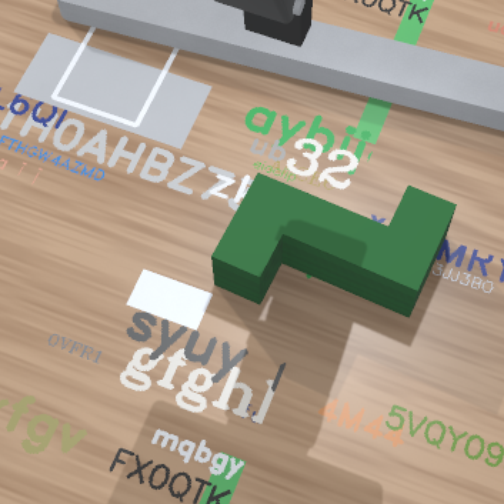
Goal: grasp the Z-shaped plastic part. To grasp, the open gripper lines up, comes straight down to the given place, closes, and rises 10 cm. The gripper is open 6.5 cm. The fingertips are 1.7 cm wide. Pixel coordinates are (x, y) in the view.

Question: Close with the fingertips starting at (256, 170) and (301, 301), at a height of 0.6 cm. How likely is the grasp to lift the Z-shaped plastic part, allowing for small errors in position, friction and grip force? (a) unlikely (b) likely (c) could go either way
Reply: b
